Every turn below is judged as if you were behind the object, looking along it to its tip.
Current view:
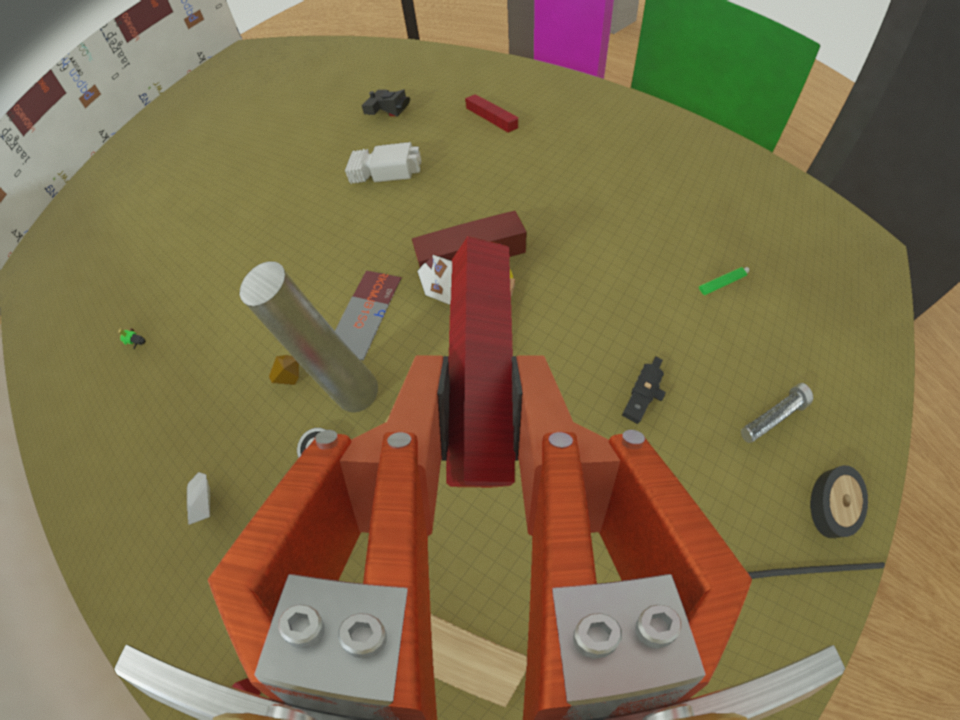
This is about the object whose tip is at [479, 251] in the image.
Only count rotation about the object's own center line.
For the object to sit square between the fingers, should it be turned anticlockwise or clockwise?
anticlockwise
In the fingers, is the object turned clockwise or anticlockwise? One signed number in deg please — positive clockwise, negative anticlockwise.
+23
